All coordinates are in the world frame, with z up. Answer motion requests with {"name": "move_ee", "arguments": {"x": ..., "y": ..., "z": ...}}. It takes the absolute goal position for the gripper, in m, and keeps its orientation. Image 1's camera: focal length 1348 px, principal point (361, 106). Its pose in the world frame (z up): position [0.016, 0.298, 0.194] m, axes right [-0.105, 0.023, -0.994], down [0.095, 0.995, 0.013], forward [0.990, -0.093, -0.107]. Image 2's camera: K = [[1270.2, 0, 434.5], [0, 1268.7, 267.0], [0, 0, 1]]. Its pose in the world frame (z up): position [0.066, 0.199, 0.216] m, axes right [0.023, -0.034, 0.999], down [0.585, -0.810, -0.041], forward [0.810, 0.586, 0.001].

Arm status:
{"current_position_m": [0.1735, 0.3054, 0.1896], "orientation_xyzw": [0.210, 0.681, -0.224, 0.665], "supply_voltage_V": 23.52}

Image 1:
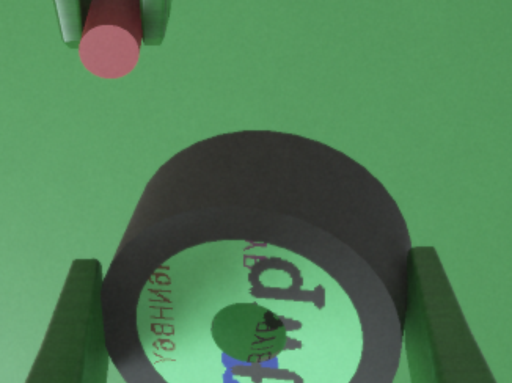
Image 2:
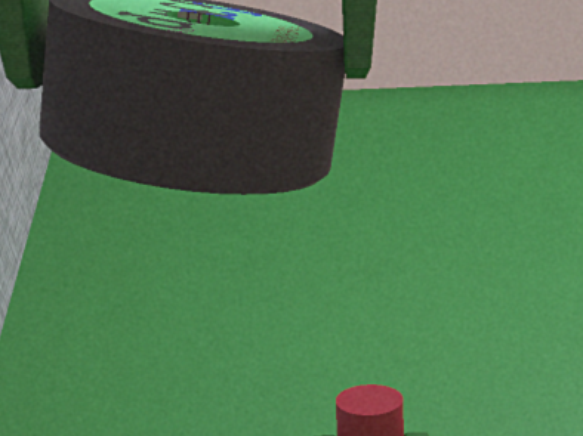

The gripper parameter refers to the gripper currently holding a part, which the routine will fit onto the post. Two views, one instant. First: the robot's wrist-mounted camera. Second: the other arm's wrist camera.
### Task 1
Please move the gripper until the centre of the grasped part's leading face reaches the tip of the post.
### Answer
{"name": "move_ee", "arguments": {"x": 0.1884, "y": 0.2793, "z": 0.2103}}
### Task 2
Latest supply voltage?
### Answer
23.52 V
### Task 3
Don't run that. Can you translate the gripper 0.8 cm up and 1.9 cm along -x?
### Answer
{"name": "move_ee", "arguments": {"x": 0.1545, "y": 0.3054, "z": 0.1976}}
